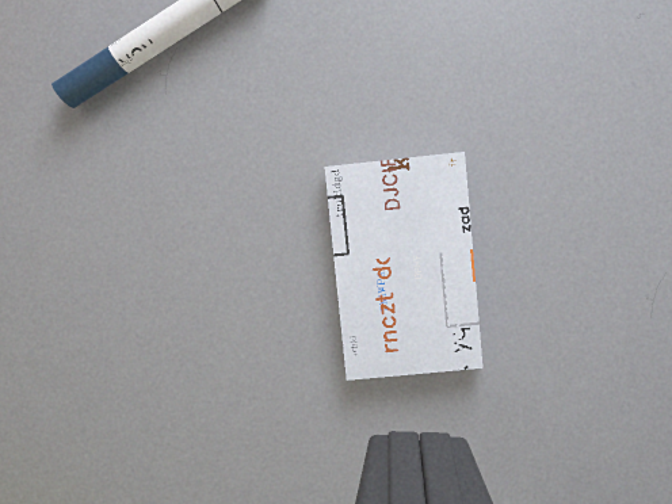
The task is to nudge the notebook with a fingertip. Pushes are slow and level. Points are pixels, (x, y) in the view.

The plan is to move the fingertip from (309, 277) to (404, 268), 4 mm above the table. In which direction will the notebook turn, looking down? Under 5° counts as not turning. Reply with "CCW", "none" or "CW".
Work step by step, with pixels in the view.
In the view, it goes mostly right.
The center of mass is at (404, 268).
The push's line passes through the center of mass.
Pushing right, through the center of mass, slides it with almost no turn.
Answer: none
